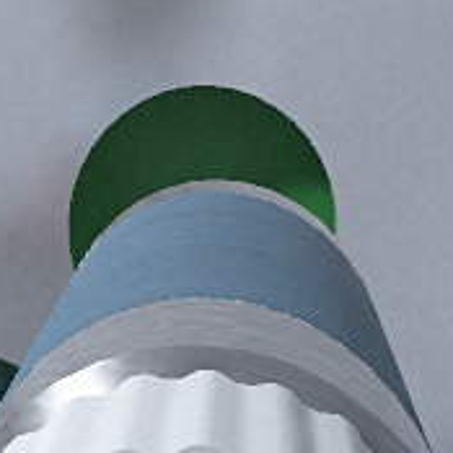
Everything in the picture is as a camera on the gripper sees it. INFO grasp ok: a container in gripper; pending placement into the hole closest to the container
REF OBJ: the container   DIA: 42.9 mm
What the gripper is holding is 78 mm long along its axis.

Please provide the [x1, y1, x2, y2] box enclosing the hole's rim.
[68, 85, 337, 368]

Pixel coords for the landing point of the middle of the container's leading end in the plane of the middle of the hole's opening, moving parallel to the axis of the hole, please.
[201, 257]

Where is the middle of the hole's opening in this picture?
[203, 224]

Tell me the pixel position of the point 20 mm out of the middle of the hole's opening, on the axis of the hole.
[210, 253]

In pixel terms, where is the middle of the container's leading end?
[218, 339]

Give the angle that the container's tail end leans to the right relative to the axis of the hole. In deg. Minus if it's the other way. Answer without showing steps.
-5

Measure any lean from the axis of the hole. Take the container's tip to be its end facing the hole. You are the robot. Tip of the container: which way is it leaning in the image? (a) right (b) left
a

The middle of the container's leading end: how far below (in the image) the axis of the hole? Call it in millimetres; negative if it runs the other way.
6

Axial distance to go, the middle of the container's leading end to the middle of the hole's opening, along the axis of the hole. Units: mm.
Hard to tell from nearly end-on: probably 28 to 49 mm. A look from the side would settle it.

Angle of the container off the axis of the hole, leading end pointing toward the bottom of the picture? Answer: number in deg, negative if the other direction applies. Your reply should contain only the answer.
-1
